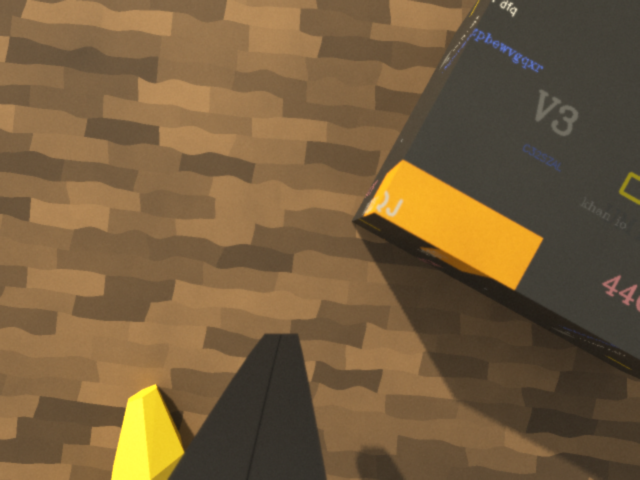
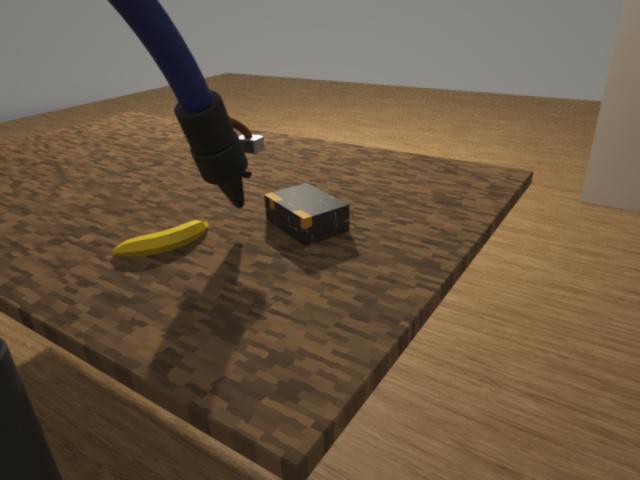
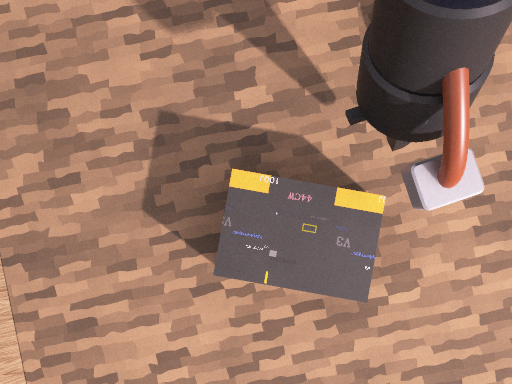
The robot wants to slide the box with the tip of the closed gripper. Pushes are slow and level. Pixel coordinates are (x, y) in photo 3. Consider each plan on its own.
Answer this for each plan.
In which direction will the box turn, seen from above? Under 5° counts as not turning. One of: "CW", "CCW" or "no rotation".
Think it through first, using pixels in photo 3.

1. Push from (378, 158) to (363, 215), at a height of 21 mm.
Center of mass: (297, 233)
Looking along the push, its line passes 53 mm left of the center of mass.
Pushing on the left turns it clockwise.
Answer: CW

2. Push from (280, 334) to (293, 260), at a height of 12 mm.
Center of mass: (297, 233)
Looking along the push, its line passes 2 mm right of the center of mass.
That leaves almost no lever to turn it.
Answer: no rotation

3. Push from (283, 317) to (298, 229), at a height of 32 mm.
Center of mass: (297, 233)
The line of the push goes through the center of mass.
That leaves almost no lever to turn it.
Answer: no rotation
